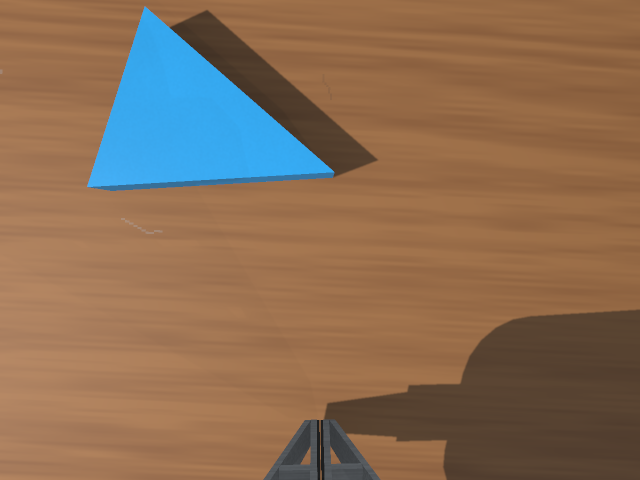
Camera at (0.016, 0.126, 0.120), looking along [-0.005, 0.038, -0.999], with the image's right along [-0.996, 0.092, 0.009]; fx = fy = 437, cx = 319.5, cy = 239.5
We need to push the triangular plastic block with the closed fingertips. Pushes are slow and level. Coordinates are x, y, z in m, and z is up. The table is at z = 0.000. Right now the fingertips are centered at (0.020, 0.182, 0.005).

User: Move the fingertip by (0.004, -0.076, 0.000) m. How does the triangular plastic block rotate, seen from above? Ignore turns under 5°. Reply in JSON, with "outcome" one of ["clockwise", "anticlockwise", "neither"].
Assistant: {"outcome": "anticlockwise"}
